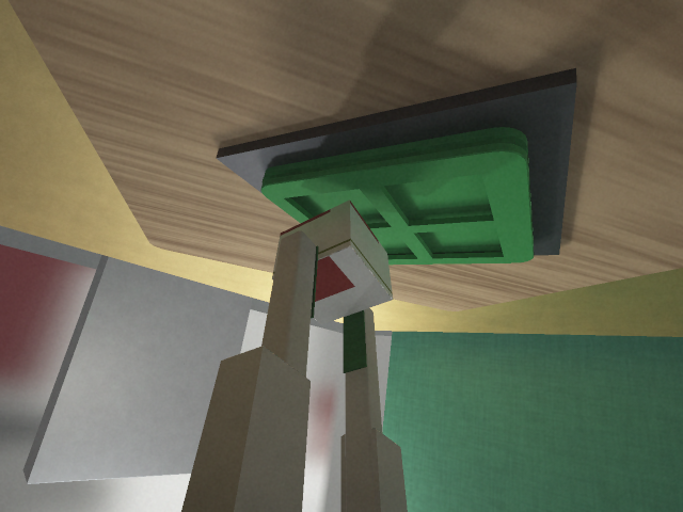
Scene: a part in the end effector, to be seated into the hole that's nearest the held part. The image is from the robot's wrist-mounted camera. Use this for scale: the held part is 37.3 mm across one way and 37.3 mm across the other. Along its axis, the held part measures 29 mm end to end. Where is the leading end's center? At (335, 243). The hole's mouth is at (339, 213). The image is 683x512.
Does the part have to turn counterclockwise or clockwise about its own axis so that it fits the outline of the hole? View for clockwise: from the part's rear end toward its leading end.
Clockwise
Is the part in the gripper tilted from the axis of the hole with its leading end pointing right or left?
Left
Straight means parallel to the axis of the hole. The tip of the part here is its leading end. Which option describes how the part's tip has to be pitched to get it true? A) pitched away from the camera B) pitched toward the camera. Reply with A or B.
B
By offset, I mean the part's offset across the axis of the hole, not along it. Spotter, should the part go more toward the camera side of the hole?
Yes
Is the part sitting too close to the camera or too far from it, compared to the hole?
Too far
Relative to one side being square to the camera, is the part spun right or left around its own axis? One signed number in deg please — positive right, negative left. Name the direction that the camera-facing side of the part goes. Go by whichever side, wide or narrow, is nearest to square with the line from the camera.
-32
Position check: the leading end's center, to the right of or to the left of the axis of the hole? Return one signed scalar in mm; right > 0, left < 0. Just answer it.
0
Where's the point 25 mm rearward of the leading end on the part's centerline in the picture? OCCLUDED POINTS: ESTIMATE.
(334, 282)
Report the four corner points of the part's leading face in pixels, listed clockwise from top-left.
(280, 232), (349, 199), (387, 253), (323, 278)
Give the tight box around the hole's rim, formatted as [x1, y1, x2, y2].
[283, 188, 391, 231]
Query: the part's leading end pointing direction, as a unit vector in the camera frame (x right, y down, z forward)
[0.00, -0.70, 0.71]
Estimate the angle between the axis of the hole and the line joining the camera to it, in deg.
65 deg
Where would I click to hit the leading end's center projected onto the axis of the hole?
(335, 241)
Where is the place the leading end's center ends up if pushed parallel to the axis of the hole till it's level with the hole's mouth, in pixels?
(339, 215)
